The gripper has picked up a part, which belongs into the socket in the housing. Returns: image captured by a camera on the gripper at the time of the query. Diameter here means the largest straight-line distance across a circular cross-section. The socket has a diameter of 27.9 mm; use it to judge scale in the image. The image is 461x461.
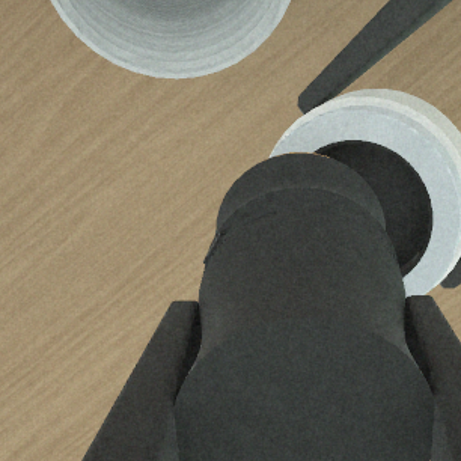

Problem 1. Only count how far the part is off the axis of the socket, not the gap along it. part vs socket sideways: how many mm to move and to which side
9.5 mm, right
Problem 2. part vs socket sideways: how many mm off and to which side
9.5 mm, left
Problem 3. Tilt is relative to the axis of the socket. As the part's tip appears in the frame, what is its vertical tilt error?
Tip tilted up
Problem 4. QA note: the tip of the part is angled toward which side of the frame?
Left
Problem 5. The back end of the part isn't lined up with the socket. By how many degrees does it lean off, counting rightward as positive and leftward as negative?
+15°
